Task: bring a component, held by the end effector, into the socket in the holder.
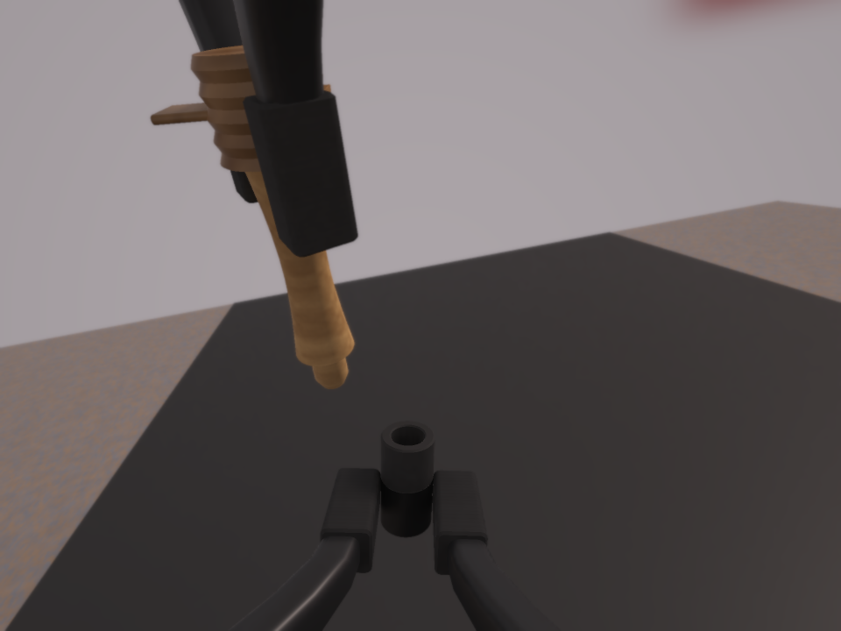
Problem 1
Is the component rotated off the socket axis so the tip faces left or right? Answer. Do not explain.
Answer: right

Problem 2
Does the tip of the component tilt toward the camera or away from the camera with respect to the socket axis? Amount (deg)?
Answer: away, 14.1°

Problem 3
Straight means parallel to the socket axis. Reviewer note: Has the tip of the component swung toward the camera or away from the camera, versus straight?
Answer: The tip has swung 14.1° away from the camera.

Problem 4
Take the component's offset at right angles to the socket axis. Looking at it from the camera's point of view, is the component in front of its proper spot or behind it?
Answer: behind

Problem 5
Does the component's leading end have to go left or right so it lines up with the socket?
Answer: right

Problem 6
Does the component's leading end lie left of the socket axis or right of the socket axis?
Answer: left
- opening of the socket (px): (407, 434)
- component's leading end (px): (333, 381)
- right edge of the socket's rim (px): (424, 434)
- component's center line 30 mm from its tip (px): (305, 266)
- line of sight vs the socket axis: 56.2°
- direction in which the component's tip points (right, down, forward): [0.08, 0.82, 0.56]
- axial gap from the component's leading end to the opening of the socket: 10.7 mm
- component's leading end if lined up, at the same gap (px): (408, 393)
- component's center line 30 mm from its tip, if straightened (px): (328, 252)
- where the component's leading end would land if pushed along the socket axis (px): (334, 421)
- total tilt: 15.9°
